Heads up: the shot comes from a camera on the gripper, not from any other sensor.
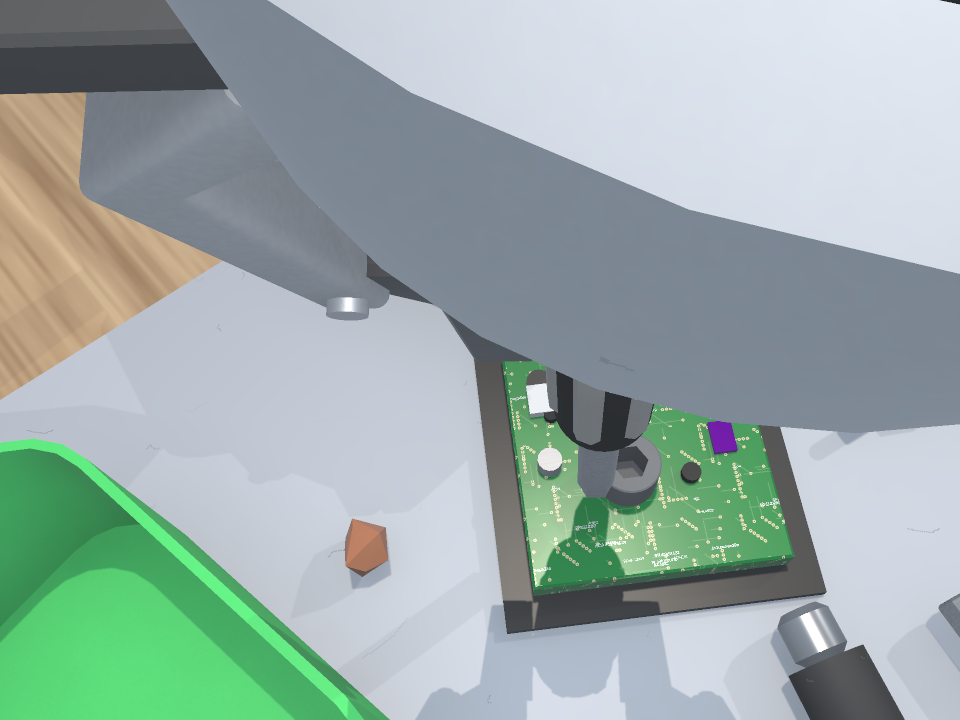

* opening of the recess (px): (630, 462)
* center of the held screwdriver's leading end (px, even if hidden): (595, 482)
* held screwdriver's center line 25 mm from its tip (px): (597, 456)
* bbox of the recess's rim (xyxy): [612, 446, 647, 478]
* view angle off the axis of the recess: 21°
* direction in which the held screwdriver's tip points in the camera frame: [0.09, 0.38, 0.92]
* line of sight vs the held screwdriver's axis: 15°
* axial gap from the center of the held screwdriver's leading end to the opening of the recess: 0.0025 m
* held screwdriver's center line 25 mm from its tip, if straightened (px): (600, 449)
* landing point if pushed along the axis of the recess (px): (594, 485)

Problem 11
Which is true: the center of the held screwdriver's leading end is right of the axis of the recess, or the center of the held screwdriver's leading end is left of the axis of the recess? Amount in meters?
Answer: left, 0.0080 m

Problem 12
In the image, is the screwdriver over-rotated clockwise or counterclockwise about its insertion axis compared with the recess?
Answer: clockwise

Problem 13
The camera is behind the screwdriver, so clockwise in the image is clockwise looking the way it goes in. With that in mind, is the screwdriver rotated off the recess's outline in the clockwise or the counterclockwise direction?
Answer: It's rotated off in the clockwise direction.

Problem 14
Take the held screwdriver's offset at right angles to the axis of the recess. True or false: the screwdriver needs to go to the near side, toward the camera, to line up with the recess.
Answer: False

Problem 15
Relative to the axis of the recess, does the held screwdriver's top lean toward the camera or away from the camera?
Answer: toward

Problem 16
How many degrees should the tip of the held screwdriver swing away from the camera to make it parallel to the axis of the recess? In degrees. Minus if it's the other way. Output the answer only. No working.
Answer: -4

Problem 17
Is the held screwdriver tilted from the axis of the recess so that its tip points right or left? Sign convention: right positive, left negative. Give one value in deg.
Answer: 1
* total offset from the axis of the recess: 0.0119 m
